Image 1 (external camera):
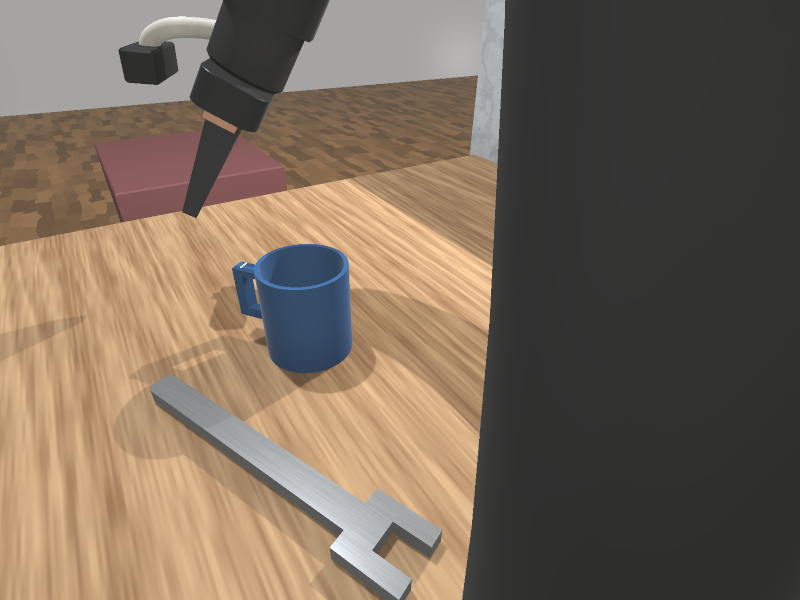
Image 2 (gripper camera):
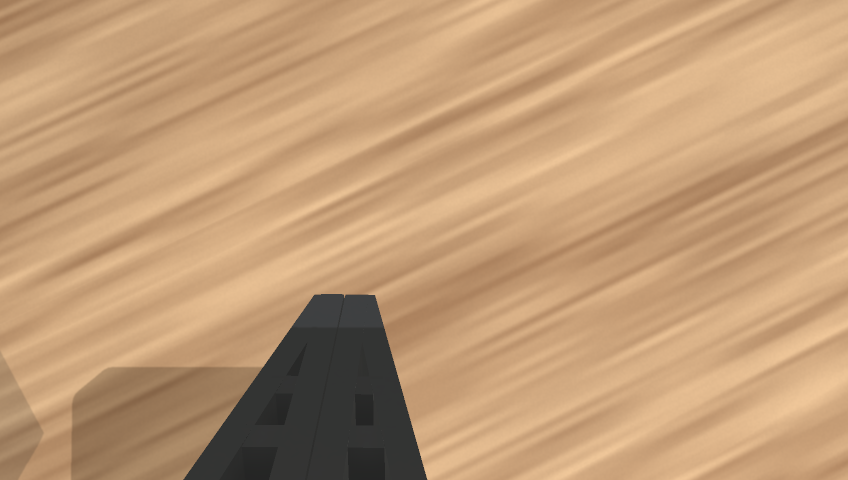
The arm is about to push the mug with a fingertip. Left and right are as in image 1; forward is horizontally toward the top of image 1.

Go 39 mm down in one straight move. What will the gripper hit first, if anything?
Nothing
